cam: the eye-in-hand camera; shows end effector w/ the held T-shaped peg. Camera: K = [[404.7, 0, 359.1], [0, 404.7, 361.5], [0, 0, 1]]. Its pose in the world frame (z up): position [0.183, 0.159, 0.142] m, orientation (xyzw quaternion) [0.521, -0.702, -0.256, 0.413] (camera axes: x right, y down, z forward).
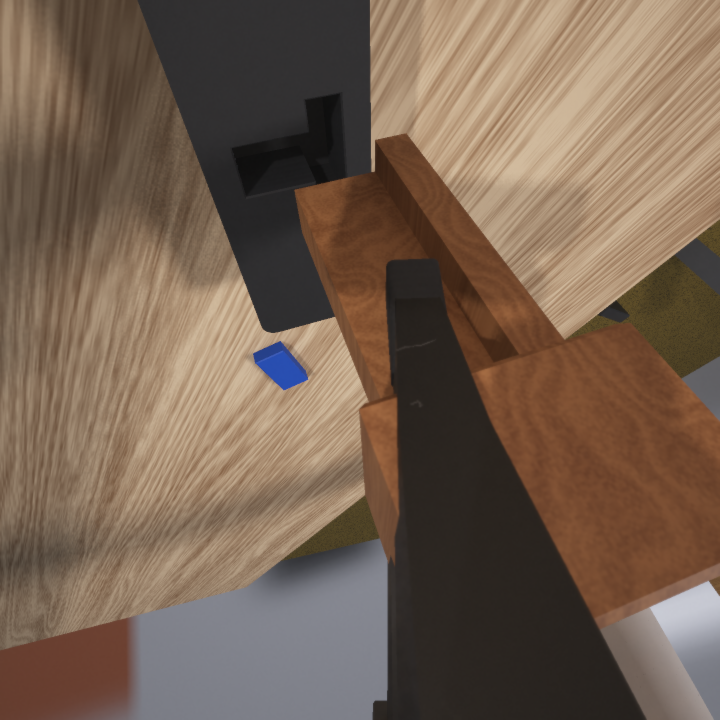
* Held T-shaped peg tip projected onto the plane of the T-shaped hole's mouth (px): (331, 161)
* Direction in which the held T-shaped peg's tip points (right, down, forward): [-0.32, -0.79, 0.52]
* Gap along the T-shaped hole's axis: 16.5 mm
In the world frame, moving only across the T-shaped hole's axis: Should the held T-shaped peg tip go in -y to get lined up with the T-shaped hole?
No
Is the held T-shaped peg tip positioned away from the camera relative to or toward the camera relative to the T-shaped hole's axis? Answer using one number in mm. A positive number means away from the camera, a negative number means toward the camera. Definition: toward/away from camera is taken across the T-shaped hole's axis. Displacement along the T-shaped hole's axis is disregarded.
4.7
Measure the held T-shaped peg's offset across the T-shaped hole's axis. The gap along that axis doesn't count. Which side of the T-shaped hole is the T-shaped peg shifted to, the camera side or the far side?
The far side, 4.7 mm.
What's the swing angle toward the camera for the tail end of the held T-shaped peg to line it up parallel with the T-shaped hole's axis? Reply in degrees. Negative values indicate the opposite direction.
0
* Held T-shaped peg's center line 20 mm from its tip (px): (377, 249)
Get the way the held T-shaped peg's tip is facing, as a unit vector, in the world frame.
[0.01, 0.01, -1.00]
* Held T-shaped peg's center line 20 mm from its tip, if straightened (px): (377, 249)
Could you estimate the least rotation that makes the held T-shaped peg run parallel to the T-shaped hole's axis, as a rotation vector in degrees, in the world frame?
[0, 0, 0]
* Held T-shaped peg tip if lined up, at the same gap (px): (308, 199)
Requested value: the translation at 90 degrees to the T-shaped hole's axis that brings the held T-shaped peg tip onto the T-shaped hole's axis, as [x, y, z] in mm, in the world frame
[2.7, 10.2, 0.0]
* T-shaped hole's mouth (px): (293, 163)
